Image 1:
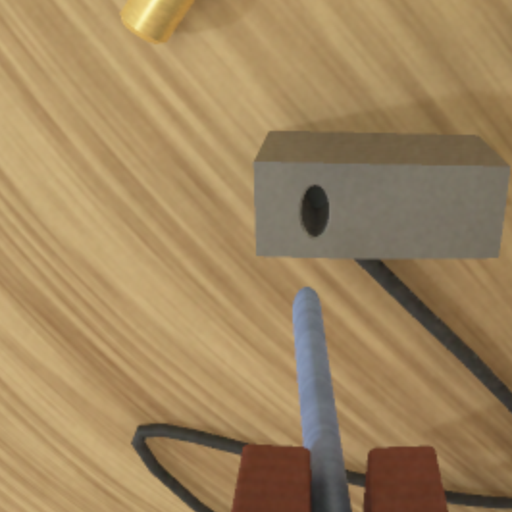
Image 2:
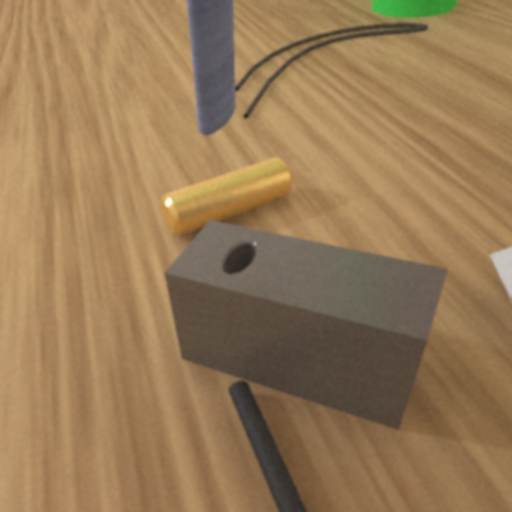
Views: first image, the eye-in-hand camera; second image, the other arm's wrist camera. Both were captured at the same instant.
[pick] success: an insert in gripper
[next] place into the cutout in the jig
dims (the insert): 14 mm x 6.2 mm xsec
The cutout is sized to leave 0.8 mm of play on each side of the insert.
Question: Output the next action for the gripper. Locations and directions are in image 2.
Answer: Tilt the insert's rear end 11.4 deg farther from the camera, pivoting on its leading end. Shift the insert 3.2 mm right and 5.1 mm farther from the camera. Then guide it straight in.
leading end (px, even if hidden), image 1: (306, 309)
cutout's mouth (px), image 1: (315, 212)
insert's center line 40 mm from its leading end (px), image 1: (325, 468)
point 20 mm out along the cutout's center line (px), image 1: (312, 242)
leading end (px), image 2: (217, 119)
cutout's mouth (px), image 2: (239, 256)
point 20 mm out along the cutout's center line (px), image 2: (236, 194)
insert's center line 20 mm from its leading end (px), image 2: (212, 22)
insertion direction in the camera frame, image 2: [0.08, 0.69, 0.72]
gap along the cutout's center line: 41.5 mm
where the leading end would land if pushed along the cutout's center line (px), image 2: (229, 268)
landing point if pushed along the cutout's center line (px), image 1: (313, 231)
